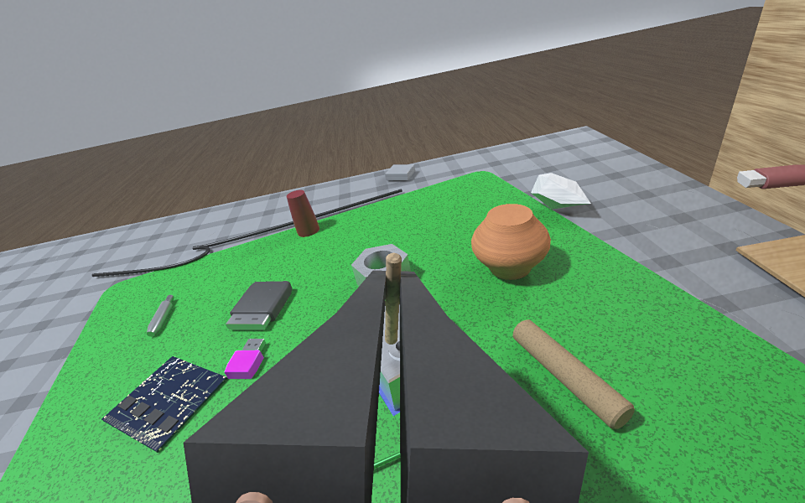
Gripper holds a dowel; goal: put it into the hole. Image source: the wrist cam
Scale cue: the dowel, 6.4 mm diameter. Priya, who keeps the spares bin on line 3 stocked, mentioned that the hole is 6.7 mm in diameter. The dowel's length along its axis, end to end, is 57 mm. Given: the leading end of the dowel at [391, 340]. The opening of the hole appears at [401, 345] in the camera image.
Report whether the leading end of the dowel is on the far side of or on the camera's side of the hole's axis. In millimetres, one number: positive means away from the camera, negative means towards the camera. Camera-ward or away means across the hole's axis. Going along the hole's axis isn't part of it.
-0.9
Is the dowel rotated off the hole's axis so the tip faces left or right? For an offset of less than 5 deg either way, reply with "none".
left
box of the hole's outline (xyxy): [395, 340, 408, 351]
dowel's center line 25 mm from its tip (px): [392, 308]
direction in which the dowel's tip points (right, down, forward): [-0.04, 0.75, 0.67]
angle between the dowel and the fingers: 64 deg
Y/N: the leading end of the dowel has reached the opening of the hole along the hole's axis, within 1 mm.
no
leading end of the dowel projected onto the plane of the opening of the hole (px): [392, 348]
